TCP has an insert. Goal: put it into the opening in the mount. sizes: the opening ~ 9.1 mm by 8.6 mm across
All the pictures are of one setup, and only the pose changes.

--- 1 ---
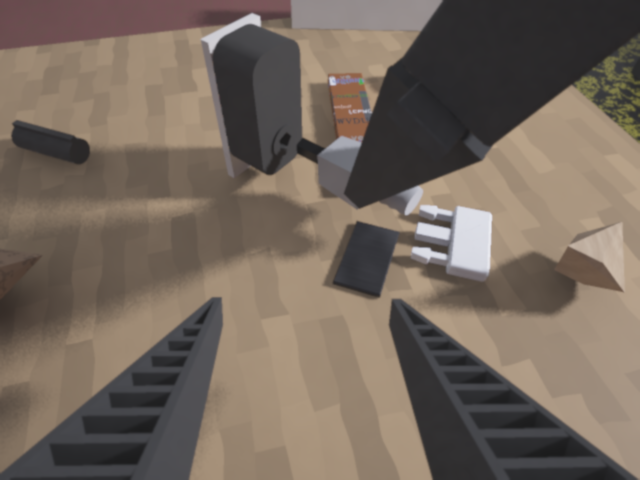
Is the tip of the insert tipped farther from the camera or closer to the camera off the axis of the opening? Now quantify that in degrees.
2° farther

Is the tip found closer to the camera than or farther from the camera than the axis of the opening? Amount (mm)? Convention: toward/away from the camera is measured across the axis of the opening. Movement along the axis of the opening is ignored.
3 mm farther

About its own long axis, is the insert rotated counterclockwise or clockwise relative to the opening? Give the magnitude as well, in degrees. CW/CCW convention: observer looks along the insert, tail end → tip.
0°
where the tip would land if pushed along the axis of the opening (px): [289, 139]

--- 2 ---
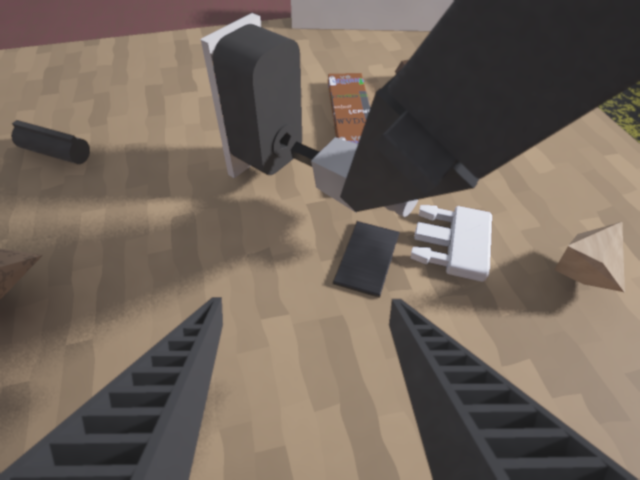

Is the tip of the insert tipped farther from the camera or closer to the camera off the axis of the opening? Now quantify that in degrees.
2° farther

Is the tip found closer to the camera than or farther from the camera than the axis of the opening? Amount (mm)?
1 mm closer

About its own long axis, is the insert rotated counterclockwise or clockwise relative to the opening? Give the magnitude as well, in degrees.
7° counterclockwise
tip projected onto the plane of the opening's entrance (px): [282, 142]

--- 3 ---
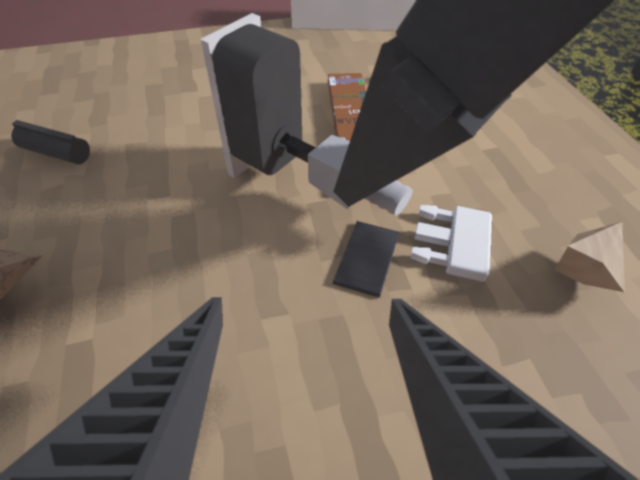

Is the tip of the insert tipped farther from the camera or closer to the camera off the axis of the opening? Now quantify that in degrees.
0°

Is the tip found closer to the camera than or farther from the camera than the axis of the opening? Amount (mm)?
0 mm

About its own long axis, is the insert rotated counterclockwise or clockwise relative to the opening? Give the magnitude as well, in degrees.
0°
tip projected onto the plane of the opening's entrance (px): [285, 140]

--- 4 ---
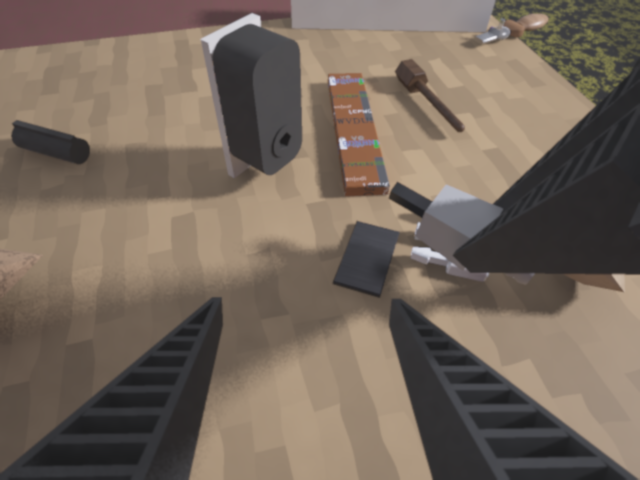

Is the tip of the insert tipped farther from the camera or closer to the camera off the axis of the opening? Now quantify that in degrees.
5° closer

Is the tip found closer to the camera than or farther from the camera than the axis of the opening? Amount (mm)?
4 mm closer

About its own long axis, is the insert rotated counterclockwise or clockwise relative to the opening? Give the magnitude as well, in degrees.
3° counterclockwise
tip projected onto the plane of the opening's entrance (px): [284, 133]

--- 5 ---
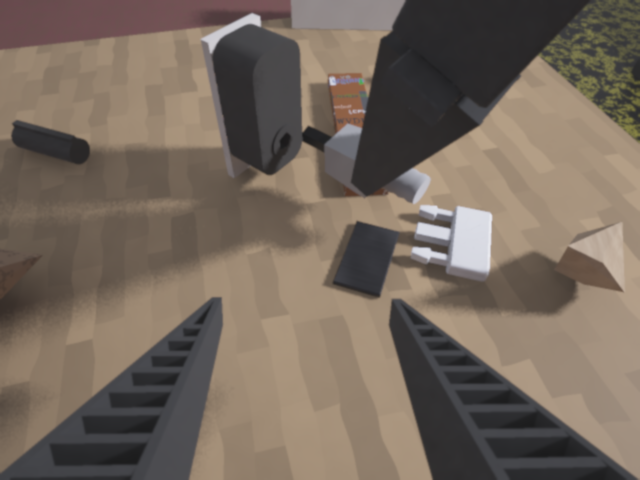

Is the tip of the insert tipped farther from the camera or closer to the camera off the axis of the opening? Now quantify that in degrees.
0°

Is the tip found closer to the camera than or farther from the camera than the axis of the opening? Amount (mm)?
3 mm farther

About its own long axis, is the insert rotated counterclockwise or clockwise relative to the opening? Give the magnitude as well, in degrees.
4° counterclockwise
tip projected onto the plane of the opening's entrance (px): [294, 127]

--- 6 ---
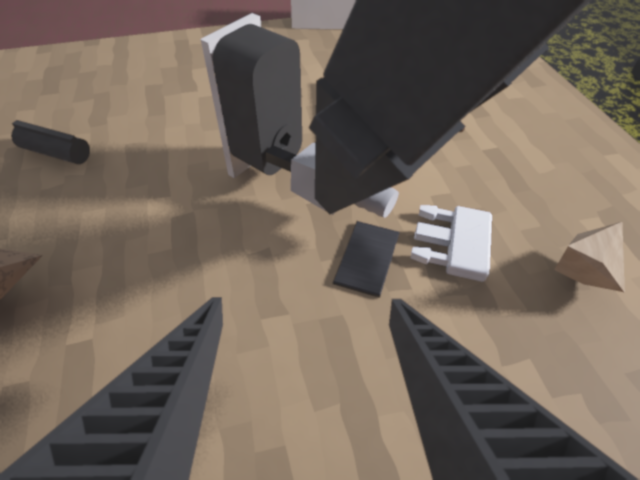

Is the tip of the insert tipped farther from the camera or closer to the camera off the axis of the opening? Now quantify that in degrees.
4° closer

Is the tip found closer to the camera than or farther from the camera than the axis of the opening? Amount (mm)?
8 mm closer

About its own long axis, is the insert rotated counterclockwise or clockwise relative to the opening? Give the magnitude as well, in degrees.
8° clockwise
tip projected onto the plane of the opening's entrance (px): [269, 153]

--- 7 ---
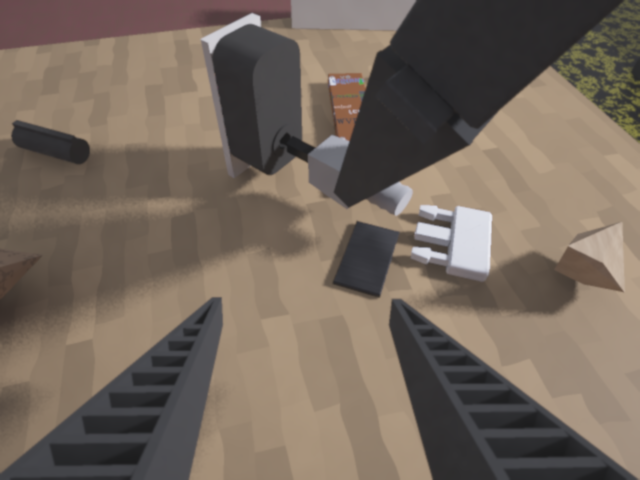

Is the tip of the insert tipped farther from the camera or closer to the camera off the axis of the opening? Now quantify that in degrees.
0°

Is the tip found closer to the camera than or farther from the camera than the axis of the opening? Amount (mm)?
0 mm

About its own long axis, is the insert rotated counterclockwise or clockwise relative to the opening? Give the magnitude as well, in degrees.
0°
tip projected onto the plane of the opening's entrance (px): [285, 141]

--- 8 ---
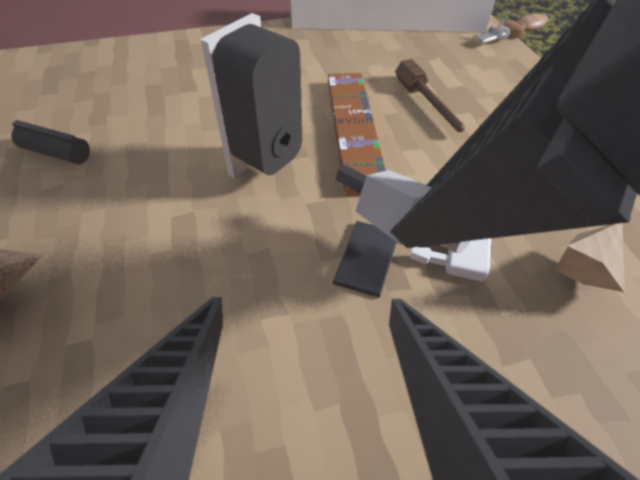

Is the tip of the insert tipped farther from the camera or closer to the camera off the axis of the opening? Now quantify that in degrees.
6° farther

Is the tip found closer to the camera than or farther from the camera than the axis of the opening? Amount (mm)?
2 mm closer

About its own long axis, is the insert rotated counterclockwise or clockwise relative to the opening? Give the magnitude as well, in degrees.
25° clockwise
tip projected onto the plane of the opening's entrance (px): [282, 142]
